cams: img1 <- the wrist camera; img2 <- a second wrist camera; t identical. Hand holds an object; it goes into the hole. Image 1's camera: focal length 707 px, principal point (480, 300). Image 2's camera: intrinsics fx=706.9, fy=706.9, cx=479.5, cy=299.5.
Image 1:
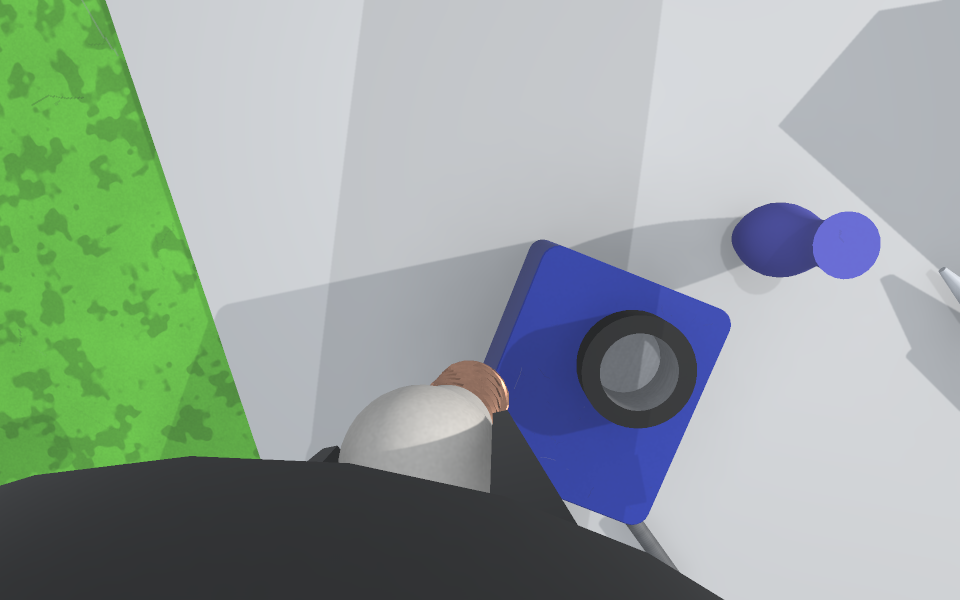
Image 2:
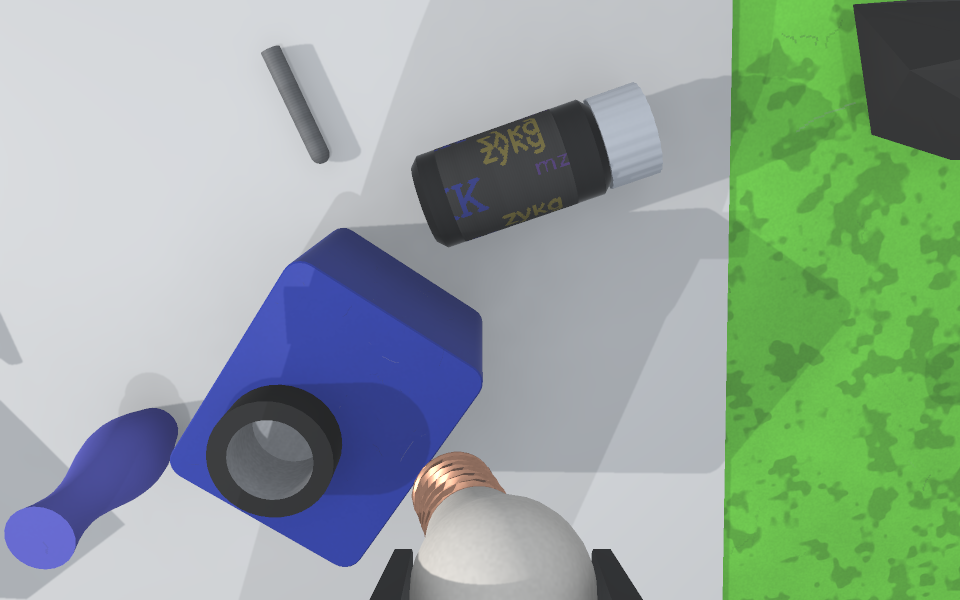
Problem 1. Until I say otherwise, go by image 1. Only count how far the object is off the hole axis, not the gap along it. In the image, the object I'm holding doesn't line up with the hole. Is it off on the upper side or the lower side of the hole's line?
lower

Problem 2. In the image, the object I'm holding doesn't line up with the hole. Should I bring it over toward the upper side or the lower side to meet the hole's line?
upper

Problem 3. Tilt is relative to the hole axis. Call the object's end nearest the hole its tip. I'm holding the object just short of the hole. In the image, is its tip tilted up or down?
Up

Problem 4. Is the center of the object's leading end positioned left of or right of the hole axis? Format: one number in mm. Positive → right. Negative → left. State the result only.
-37

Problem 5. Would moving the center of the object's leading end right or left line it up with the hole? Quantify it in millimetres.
right, 37 mm
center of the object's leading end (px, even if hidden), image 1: (472, 395)
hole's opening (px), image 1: (639, 372)
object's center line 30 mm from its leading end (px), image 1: (430, 454)
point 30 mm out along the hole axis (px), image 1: (674, 408)
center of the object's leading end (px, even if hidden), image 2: (453, 489)
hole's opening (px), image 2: (269, 460)
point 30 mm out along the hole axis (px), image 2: (216, 546)
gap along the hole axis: 5 mm
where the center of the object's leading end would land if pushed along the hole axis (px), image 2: (453, 478)
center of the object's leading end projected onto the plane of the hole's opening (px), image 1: (472, 390)
